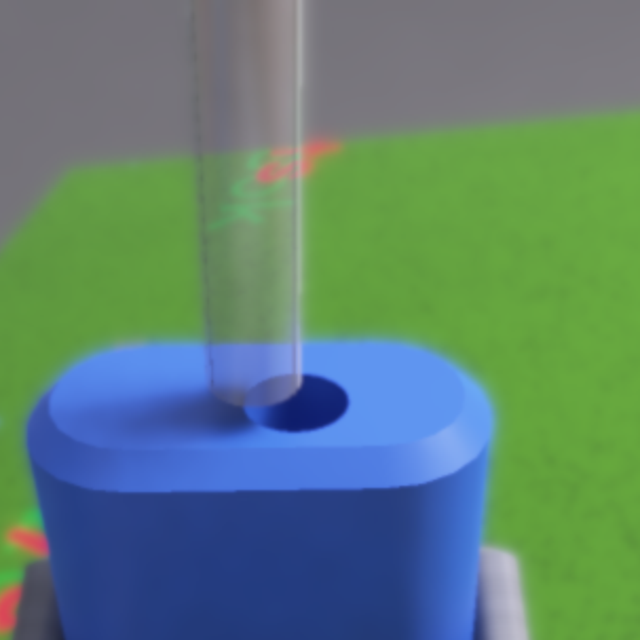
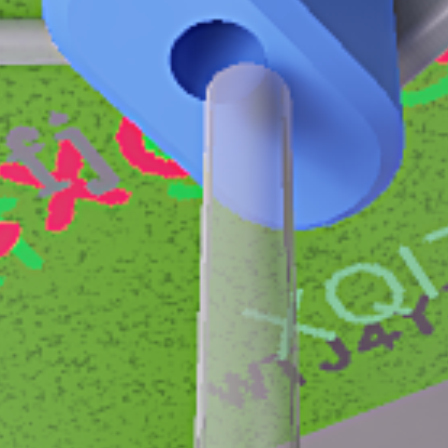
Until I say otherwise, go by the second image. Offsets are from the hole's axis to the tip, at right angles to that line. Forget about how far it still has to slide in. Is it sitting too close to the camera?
No
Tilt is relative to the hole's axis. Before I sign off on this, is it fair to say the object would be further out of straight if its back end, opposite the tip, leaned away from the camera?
No
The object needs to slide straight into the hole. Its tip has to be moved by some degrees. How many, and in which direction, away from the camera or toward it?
2 degrees, toward the camera.
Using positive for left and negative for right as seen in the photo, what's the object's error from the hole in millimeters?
-2.4 mm
